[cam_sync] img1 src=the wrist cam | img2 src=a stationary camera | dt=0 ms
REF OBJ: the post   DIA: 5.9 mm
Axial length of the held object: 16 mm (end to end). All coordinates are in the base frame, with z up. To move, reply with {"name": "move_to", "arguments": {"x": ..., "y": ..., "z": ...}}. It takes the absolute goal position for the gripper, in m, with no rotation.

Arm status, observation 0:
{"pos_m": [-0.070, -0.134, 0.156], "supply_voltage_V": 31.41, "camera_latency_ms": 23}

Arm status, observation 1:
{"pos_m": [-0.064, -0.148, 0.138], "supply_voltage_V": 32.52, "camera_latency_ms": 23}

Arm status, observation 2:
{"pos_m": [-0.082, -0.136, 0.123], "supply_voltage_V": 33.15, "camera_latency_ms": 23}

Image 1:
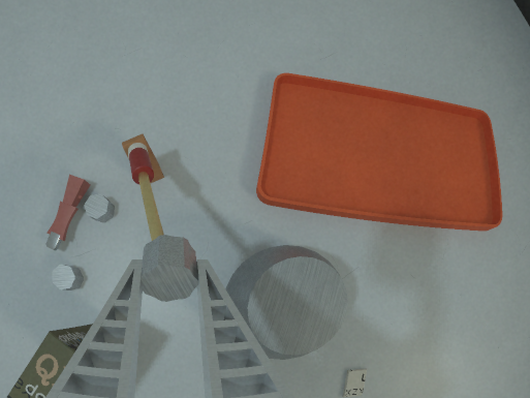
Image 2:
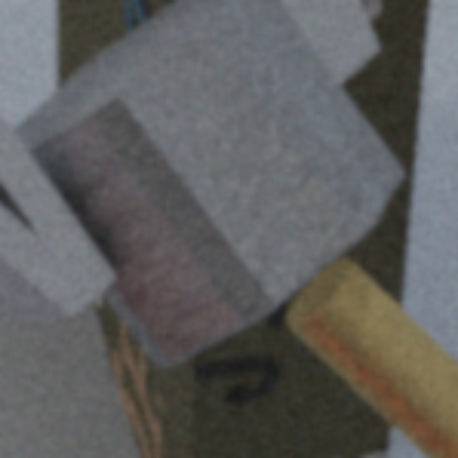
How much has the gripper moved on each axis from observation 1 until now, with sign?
[-0.018, 0.012, -0.015]
